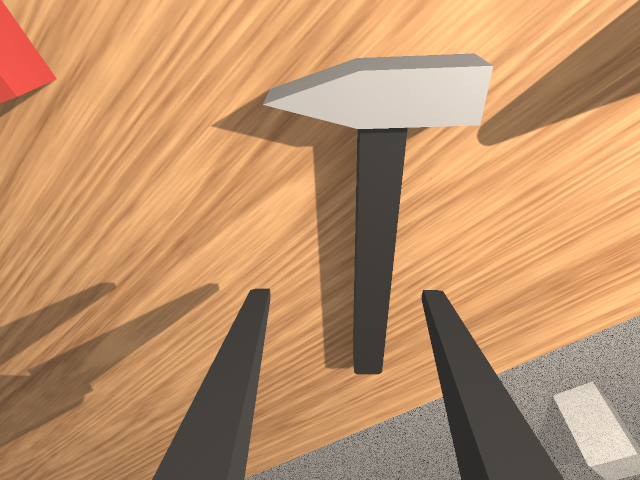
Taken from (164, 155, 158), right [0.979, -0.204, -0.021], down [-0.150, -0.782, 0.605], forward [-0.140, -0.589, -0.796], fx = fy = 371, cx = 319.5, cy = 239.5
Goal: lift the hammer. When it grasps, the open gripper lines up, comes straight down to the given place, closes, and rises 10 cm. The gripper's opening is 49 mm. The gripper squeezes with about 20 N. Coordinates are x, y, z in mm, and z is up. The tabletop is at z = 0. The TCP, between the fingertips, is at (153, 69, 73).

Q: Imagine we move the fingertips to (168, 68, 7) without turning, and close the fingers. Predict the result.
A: It's held firmly, and lifts cleanly.

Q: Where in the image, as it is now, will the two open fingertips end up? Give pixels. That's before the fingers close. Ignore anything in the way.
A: (322, 188) and (428, 188)

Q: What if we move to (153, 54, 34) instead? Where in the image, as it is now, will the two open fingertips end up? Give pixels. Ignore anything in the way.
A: (291, 252) and (405, 253)

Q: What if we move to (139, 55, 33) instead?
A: (260, 253) and (372, 254)

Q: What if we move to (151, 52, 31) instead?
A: (290, 252) and (402, 252)

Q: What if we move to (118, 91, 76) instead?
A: (136, 264) and (302, 265)

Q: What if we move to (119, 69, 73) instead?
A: (175, 305) and (320, 306)

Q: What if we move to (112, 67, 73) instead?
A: (159, 311) and (302, 312)

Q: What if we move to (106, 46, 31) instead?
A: (200, 276) and (305, 277)

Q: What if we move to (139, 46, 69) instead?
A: (253, 335) and (384, 336)
